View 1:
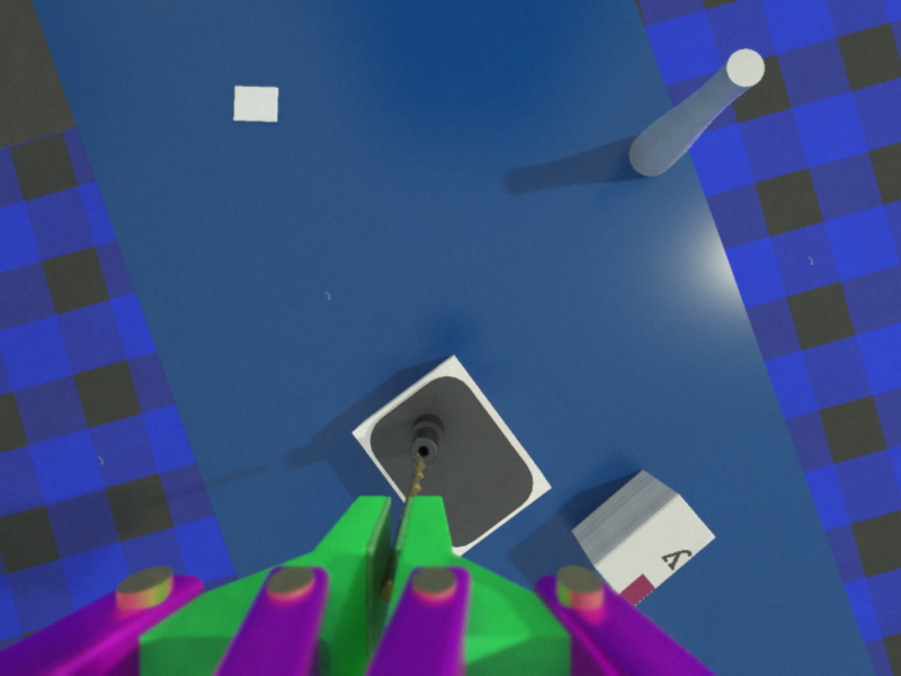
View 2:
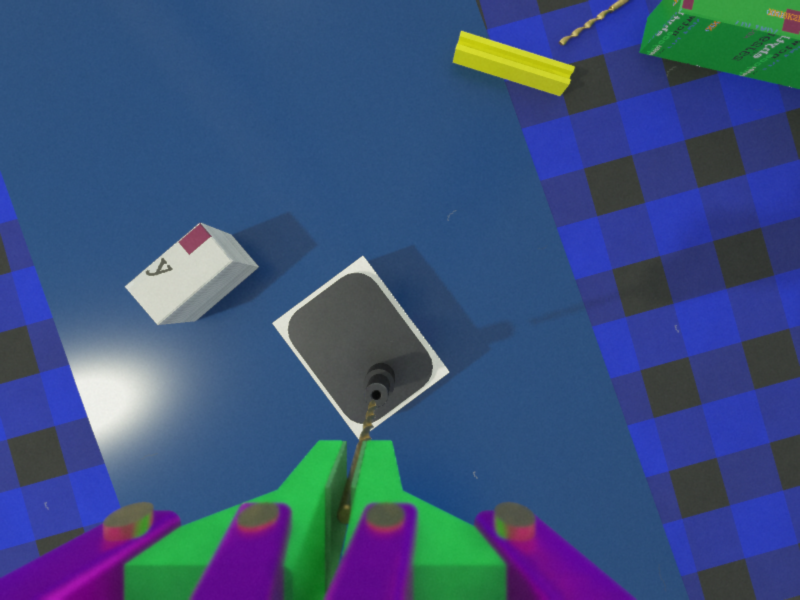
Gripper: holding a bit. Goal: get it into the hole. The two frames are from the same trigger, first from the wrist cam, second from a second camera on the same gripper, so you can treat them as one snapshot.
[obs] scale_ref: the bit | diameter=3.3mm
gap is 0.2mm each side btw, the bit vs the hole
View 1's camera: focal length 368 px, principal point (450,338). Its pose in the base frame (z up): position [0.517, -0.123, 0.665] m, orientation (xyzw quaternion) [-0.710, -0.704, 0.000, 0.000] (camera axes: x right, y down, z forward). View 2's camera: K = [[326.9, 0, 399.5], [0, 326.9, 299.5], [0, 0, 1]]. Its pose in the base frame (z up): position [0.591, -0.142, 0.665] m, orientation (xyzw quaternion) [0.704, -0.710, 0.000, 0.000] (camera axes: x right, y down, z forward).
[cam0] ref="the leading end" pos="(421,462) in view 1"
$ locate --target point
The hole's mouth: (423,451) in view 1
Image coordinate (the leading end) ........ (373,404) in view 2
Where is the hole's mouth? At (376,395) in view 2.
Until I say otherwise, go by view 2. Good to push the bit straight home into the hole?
Yes. It's lined up and straight, so push it straight in.
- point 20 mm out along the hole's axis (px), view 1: (418,473)
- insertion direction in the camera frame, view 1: [0.00, 0.00, 1.00]
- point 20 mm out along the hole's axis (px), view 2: (371,413)
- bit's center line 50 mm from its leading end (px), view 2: (353,486)
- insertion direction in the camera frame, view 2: [0.00, 0.00, 1.00]
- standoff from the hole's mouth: 10.3 mm
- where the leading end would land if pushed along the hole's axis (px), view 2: (375,395)
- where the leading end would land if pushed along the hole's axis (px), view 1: (423,451)
